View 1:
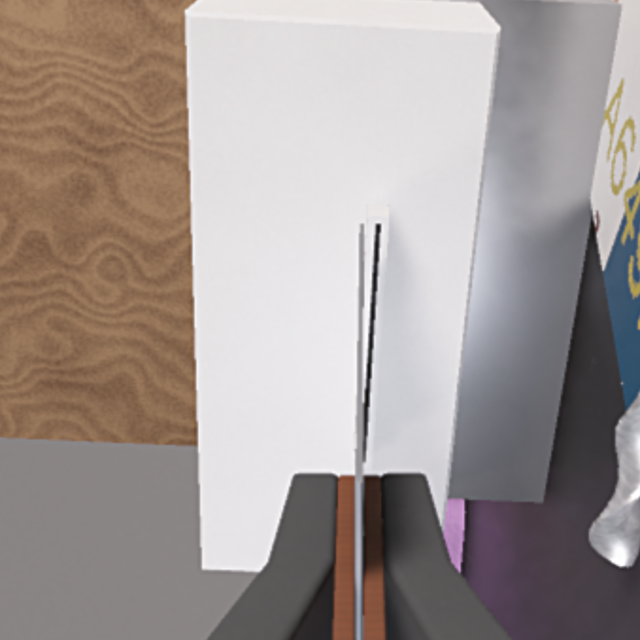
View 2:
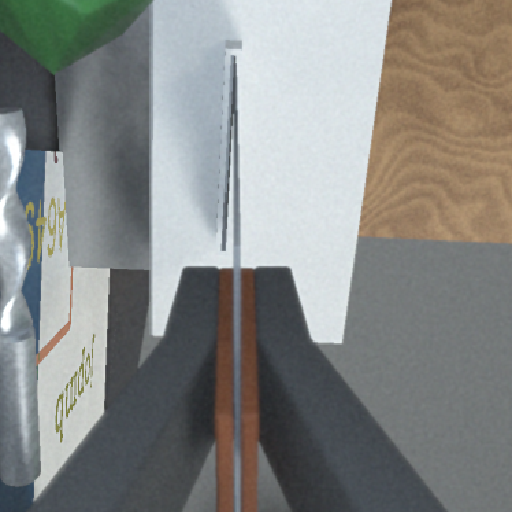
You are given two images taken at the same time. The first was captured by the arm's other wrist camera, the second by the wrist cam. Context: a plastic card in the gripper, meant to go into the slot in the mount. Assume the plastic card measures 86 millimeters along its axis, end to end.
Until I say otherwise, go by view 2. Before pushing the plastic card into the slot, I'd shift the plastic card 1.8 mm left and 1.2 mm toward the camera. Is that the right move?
No. Turn the plastic card 3 deg clockwise, as seen from its rear end. Then make that move, and push it straight in.
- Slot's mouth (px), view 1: [370, 350]
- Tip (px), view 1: [361, 350]
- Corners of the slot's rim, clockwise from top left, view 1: [374, 228], [381, 228], [366, 458], [360, 458]
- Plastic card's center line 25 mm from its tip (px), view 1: [361, 412]
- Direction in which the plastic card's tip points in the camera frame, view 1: [0.01, -0.49, 0.87]
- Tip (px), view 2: [235, 167]
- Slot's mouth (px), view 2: [228, 159]
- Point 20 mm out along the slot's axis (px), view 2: [227, 196]
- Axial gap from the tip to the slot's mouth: 2.1 mm
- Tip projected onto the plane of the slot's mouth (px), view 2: [235, 163]
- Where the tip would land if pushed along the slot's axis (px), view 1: [361, 345]
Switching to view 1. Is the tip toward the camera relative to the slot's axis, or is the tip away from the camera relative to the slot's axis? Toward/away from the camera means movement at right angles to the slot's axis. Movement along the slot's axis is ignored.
Toward
